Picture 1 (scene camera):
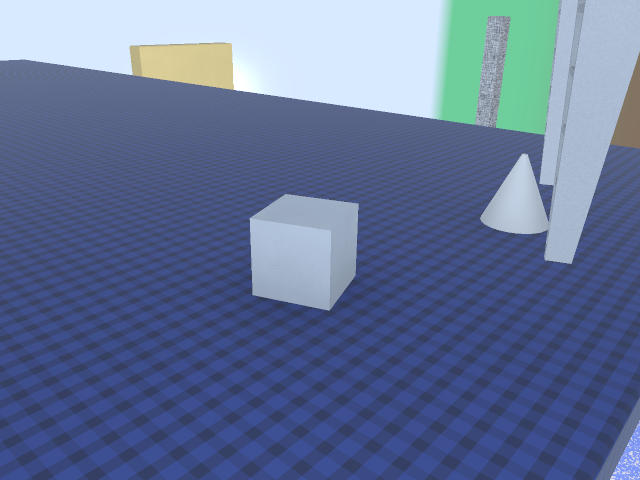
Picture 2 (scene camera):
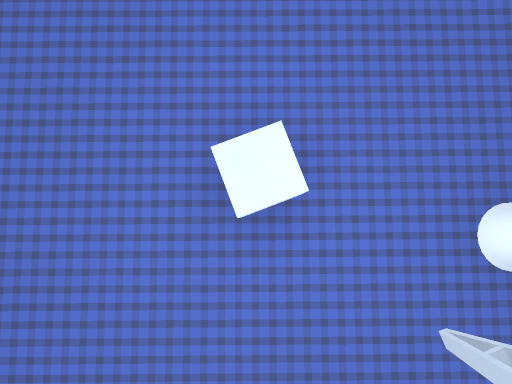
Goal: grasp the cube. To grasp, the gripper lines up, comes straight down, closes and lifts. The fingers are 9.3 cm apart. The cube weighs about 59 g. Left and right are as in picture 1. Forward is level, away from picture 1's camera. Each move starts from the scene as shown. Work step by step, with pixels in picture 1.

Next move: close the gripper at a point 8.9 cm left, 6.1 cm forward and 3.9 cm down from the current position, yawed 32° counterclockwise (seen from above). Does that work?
Open fingertips: (315, 214) and (357, 280)
Their height above the table: 1.3 cm
Way in: clear.
The fingers overlap it by 2.7 cm from their tips.
They meet a corner or a slope.
That's too steep for friction to hold.
Answer: No

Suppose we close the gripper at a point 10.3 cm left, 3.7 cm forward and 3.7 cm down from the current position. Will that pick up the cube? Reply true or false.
Open fingertips: (268, 298) and (335, 226)
Their height above the table: 1.5 cm
Way in: clear.
The fingers overlap it by 2.5 cm from their tips.
Width at the pads: 4.0 cm
Once gripped, the pads press on it head-on.
Weight: about 59 g
Center of mass: (306, 248), 0.1 cm horizontally from the middle of where it's gripped
The pads can hold that.
Answer: true

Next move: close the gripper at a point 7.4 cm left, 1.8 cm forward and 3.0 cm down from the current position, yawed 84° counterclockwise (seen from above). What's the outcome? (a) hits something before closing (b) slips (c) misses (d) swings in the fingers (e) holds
Open fingertips: (281, 242) and (468, 280)
Their height above the table: 2.3 cm
Way in: a finger hits the cube at (284, 207).
Answer: a
